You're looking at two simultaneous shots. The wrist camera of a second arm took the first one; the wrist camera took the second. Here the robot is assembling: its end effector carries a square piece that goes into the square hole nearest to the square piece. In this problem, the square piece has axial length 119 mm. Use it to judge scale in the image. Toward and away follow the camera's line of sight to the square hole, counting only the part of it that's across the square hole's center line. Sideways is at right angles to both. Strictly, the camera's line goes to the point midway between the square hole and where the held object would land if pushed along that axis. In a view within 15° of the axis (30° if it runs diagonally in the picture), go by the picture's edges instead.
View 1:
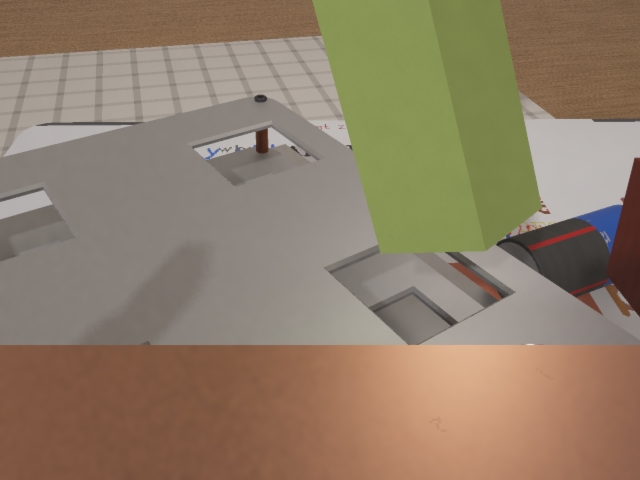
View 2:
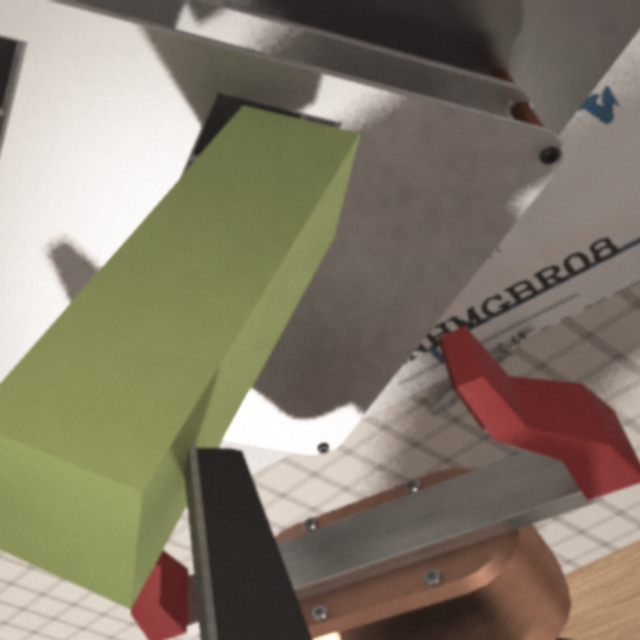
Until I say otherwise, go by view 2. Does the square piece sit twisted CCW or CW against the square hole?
It sits twisted 15° CCW.
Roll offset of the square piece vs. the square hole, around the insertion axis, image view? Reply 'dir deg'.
ccw 15
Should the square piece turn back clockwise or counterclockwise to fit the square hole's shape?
clockwise
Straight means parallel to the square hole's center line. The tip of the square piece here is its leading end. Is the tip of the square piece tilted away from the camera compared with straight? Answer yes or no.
yes
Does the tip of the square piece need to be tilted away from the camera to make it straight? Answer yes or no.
no
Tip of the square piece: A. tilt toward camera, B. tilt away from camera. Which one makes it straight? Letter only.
A
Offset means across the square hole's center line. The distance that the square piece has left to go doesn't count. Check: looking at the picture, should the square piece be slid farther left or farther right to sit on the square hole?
Farther left
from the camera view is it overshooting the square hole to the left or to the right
to the right
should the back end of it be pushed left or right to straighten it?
right
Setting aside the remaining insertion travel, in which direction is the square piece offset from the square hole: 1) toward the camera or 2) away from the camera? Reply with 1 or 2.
1
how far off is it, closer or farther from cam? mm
closer, 4 mm
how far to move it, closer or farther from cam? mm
farther, 4 mm
